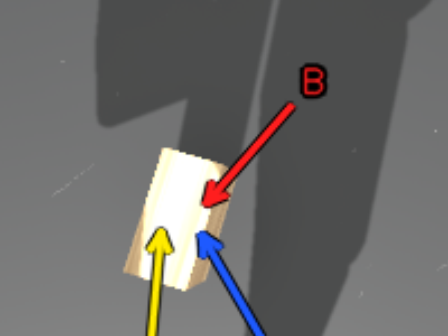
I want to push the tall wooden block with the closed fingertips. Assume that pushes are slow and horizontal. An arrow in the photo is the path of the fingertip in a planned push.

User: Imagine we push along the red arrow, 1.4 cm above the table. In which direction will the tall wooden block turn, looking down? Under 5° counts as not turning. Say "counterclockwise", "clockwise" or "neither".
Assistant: neither
